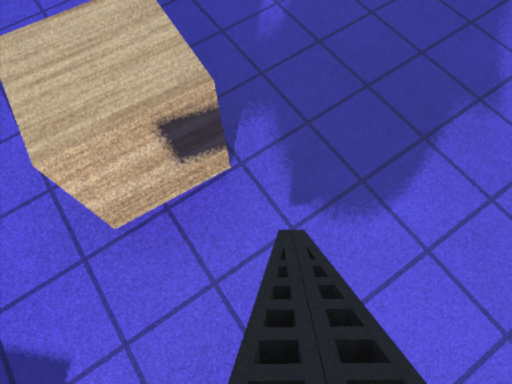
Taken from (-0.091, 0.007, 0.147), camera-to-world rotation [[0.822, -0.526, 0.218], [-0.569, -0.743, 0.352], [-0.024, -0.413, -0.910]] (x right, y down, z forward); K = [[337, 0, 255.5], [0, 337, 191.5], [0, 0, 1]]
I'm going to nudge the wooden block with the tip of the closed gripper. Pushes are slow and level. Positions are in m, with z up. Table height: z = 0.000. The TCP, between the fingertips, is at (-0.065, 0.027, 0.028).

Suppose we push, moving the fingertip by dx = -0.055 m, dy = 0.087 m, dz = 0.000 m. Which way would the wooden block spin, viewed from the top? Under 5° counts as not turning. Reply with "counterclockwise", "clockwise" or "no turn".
clockwise

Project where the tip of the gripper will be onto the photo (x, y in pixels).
(57, 157)

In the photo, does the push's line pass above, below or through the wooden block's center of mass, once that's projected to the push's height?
Below it

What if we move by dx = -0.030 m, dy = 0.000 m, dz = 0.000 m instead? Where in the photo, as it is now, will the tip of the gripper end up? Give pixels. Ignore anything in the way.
(220, 301)

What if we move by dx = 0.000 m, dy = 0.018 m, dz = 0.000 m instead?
(262, 213)
